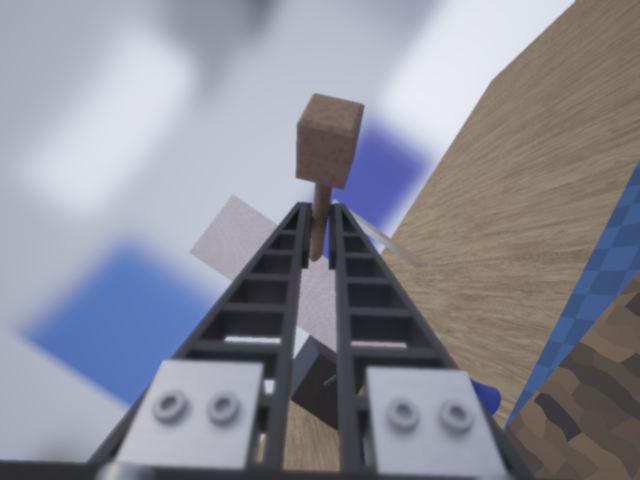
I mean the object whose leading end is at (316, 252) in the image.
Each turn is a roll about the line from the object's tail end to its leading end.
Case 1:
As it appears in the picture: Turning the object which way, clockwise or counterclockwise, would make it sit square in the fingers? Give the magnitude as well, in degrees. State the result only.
counterclockwise, 14°
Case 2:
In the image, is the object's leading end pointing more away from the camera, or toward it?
away
